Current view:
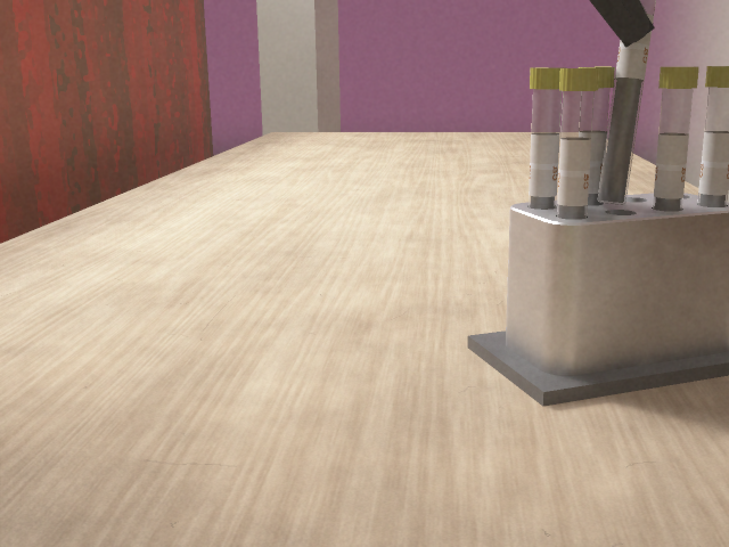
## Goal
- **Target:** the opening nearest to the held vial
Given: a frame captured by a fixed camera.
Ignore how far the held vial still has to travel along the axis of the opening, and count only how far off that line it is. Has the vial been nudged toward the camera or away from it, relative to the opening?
Away from it
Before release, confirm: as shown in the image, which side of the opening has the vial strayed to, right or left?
Left
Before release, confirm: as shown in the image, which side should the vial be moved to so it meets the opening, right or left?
Right
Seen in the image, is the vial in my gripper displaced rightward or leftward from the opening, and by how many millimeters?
Leftward, 4 mm
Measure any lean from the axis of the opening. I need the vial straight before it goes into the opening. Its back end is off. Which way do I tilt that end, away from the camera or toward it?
Toward the camera.
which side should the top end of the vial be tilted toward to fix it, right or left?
left
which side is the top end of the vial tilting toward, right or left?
right
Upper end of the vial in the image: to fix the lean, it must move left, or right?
left
